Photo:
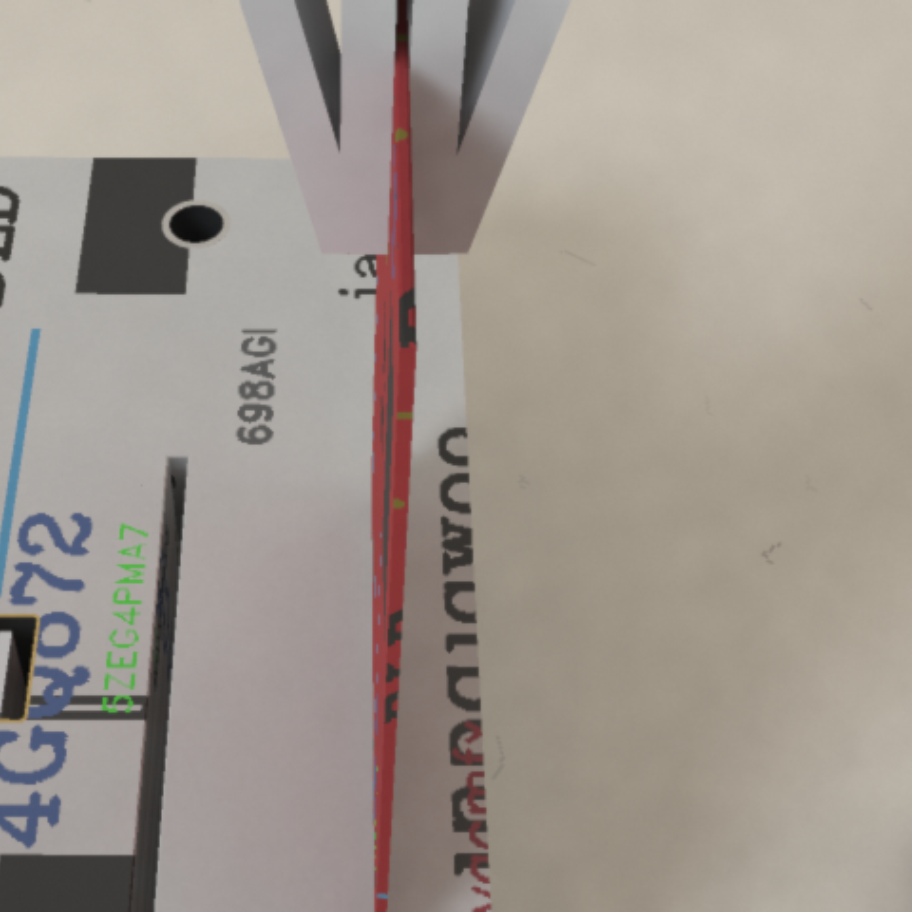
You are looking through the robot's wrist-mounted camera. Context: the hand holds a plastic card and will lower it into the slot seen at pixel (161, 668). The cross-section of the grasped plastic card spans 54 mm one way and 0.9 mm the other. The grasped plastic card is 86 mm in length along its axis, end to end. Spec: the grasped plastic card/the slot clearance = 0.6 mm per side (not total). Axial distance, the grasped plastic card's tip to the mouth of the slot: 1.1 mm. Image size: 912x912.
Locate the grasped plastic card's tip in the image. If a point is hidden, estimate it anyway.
(377, 694)
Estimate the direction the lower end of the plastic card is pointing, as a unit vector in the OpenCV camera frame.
[0.00, 0.60, 0.80]
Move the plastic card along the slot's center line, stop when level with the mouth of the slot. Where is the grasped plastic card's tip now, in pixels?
(377, 700)
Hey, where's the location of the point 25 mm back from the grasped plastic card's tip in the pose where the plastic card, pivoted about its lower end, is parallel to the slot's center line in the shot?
(382, 548)
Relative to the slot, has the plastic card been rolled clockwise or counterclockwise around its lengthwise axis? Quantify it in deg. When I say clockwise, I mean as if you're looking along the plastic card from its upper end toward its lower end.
0 deg
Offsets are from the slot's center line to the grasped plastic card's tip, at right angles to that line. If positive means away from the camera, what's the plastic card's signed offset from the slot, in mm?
-5 mm
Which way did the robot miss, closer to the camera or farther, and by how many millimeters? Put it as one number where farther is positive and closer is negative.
-5 mm
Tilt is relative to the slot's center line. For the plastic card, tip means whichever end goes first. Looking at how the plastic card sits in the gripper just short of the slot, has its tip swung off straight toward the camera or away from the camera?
Its tip has swung 2° away from the camera.
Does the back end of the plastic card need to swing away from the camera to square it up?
Yes
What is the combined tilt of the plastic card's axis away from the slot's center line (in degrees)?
2 deg
